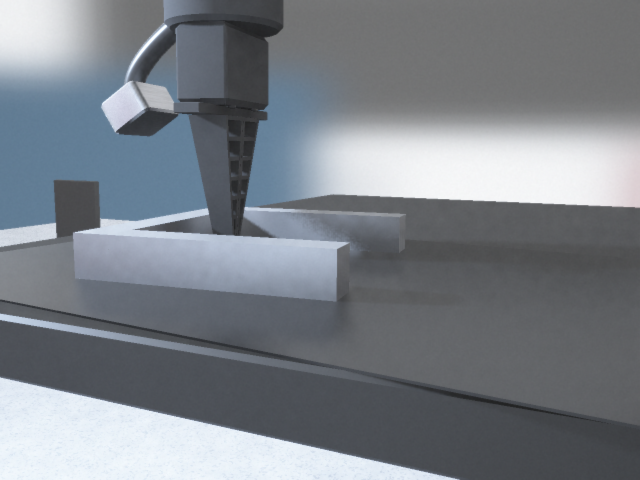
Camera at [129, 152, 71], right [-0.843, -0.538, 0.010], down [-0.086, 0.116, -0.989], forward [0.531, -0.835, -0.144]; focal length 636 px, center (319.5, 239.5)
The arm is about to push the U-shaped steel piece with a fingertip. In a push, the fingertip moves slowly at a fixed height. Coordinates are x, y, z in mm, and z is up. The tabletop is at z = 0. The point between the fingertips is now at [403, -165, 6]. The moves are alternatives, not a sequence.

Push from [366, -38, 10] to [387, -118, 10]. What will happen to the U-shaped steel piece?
It slides along with almost no turn.

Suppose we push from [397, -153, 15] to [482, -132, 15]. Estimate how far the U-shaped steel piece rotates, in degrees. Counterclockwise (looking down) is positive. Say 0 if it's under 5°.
0

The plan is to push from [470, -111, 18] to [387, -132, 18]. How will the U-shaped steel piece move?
It slides, and turns counterclockwise by about 10° (seen from above).

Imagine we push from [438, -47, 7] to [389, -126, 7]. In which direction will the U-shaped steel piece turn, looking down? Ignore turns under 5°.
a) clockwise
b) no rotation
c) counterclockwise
c

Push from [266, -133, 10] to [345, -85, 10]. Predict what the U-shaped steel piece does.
It slides, and turns clockwise by about 15° (seen from above).

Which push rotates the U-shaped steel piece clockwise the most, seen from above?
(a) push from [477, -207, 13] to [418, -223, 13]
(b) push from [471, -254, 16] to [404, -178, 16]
(a)

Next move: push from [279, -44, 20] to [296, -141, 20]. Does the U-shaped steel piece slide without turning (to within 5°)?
No.

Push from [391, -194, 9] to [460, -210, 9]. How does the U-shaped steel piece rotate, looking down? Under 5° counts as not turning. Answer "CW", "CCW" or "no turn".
CCW
